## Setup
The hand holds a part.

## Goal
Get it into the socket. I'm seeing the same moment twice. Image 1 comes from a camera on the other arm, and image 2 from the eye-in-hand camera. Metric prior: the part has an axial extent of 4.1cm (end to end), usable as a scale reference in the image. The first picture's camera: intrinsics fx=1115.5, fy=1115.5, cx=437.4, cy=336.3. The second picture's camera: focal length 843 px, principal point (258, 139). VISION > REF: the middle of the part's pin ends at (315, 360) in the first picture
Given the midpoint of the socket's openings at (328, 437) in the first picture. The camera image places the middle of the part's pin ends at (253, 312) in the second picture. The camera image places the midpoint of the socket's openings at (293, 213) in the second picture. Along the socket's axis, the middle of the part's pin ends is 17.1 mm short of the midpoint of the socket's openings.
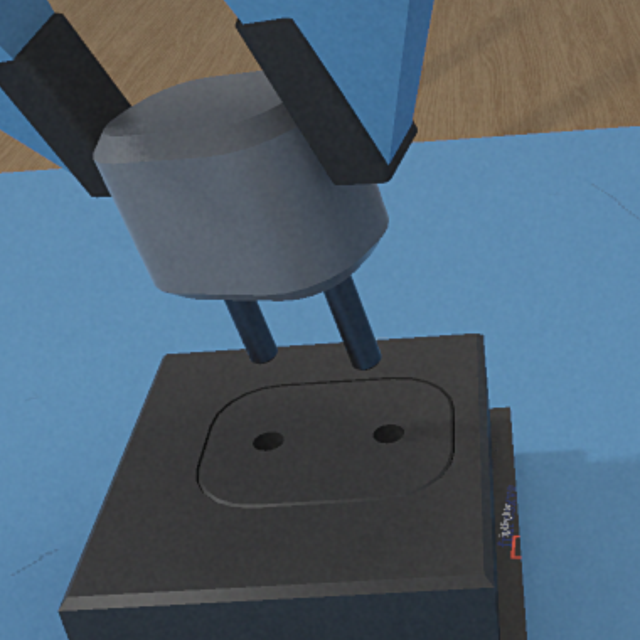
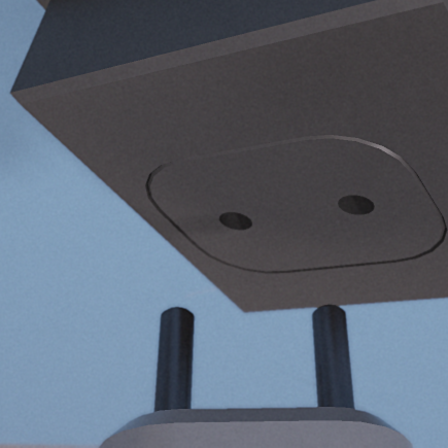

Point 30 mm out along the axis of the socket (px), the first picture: (299, 269)
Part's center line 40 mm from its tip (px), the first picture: (210, 105)
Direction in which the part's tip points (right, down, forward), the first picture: [0.28, 0.82, 0.49]
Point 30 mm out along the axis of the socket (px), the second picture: (258, 425)
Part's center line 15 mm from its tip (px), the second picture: (254, 429)
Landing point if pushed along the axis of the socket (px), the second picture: (274, 197)
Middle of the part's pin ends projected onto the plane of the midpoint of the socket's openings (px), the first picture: (331, 454)

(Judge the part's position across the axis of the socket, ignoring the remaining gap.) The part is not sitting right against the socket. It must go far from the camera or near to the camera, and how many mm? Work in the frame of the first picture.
Far from the camera, by 4 mm.

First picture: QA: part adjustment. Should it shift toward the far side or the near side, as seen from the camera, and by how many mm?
Far side, 4 mm

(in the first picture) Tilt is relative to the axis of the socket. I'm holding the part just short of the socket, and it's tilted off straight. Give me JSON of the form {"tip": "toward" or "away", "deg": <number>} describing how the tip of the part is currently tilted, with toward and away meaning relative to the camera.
{"tip": "toward", "deg": 3}

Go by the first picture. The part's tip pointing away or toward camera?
toward

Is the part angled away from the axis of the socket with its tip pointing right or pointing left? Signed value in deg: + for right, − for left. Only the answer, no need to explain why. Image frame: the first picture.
+11

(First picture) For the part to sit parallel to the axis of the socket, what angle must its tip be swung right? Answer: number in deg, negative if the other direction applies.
-11

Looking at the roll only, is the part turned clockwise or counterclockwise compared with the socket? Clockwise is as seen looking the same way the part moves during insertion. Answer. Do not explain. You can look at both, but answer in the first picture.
Clockwise
